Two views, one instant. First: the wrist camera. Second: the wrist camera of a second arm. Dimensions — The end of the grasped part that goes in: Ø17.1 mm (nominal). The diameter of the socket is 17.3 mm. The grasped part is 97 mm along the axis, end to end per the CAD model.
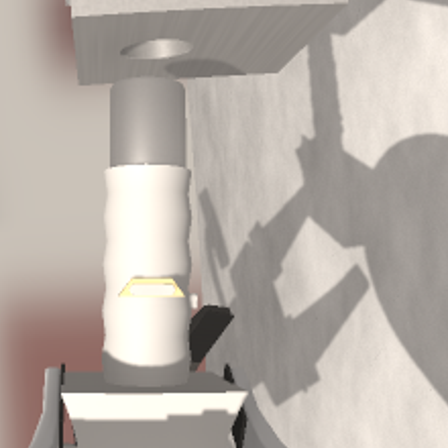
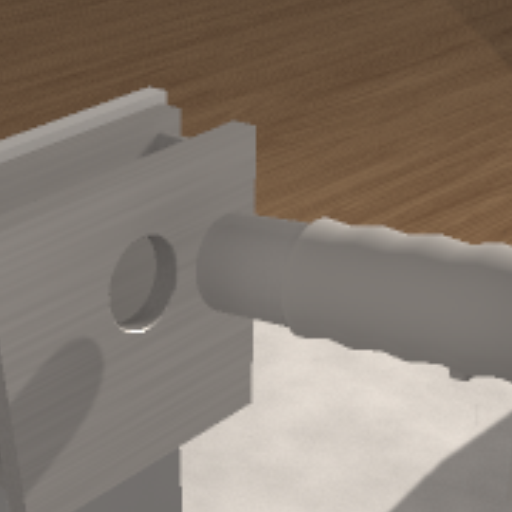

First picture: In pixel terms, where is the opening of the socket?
(156,50)
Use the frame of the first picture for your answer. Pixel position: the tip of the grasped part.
(147,86)
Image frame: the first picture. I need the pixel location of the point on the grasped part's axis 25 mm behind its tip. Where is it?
(147,196)
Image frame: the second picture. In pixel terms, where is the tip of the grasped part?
(224,262)
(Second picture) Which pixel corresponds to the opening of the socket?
(144,284)
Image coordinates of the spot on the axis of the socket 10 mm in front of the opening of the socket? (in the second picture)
(183,299)
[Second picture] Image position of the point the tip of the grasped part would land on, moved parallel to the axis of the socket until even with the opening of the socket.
(180,246)
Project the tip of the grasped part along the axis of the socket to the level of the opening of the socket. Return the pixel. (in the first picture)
(143,40)
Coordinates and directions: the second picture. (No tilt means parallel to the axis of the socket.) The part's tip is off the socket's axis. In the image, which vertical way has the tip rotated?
Down
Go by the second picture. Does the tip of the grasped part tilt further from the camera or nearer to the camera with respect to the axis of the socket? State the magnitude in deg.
0 degrees
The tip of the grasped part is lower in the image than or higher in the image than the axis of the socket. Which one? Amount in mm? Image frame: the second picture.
higher, 8.4 mm
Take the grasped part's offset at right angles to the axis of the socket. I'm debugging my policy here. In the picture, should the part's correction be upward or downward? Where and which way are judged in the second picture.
Downward
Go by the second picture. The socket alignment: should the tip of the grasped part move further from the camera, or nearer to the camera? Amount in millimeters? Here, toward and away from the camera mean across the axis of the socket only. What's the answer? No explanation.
nearer, 6.2 mm
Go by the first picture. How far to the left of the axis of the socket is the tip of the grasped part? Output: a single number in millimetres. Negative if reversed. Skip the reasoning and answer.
2.9
